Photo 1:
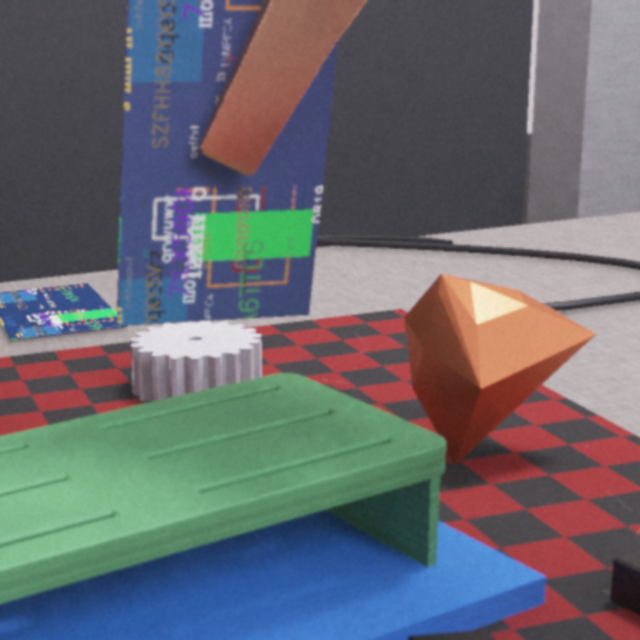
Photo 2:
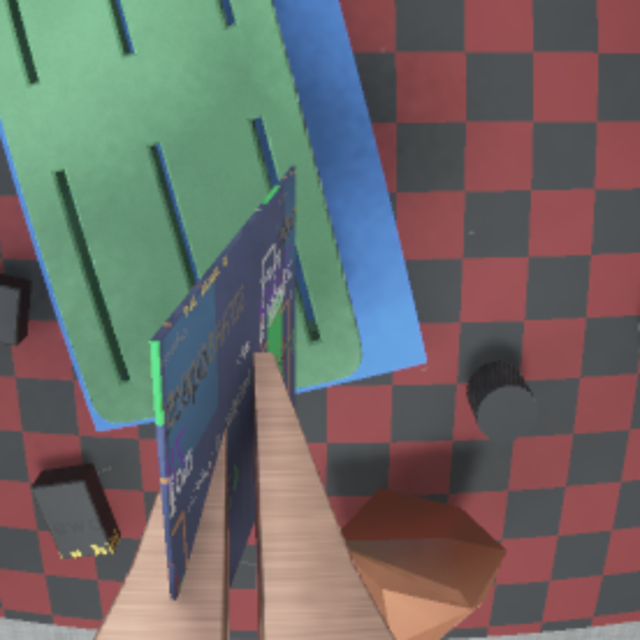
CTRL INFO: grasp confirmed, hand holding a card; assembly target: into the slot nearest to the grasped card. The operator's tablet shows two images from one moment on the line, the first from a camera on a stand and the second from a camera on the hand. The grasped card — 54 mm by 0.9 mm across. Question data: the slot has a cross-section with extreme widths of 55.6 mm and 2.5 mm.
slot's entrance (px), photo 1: (193, 406)
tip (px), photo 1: (214, 320)
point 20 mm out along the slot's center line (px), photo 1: (191, 335)
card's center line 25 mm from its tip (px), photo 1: (220, 231)
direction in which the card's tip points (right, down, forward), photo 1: [-0.04, 0.91, 0.42]
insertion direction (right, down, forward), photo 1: [0.05, 0.95, 0.32]
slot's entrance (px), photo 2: (286, 233)
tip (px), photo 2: (294, 293)
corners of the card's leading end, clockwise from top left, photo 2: (291, 172), (295, 172), (295, 401), (291, 401)
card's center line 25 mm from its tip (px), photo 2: (271, 341)
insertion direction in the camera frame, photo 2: [0.09, -0.16, 0.98]
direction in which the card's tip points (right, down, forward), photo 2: [0.22, -0.21, 0.95]
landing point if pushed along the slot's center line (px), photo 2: (297, 263)
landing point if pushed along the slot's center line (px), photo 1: (216, 400)
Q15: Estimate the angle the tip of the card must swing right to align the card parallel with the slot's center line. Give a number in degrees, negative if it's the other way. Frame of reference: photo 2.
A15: -7
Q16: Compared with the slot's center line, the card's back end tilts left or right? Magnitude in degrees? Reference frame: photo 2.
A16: 7° left
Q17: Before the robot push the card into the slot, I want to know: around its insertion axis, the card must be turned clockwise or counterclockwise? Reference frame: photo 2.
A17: Counterclockwise
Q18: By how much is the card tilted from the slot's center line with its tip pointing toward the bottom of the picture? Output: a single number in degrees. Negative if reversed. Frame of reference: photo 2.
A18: -3
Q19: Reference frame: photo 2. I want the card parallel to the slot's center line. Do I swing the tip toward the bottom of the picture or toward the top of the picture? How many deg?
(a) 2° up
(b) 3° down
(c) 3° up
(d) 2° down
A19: b
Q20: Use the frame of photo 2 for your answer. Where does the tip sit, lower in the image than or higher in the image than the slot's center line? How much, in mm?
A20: 7.3 mm lower
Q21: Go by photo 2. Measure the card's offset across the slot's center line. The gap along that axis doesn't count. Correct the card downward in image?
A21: No
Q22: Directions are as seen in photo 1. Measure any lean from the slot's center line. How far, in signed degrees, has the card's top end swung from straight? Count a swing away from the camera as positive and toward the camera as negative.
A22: -6°
